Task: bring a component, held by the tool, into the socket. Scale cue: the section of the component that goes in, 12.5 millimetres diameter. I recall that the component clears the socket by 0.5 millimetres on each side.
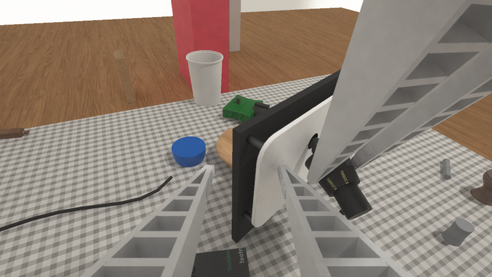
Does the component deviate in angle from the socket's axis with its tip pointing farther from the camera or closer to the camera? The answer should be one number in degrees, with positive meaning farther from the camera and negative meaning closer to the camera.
+9
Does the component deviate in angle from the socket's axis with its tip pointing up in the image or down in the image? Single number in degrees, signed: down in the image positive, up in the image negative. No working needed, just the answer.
-29
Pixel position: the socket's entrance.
(312, 141)
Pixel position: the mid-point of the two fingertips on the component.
(330, 175)
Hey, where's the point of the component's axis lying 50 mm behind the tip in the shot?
(353, 203)
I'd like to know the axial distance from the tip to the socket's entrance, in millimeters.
2.6 mm
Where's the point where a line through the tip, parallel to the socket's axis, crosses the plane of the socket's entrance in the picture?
(311, 137)
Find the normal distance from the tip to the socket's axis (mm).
6.7 mm
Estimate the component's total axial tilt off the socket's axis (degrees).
30°
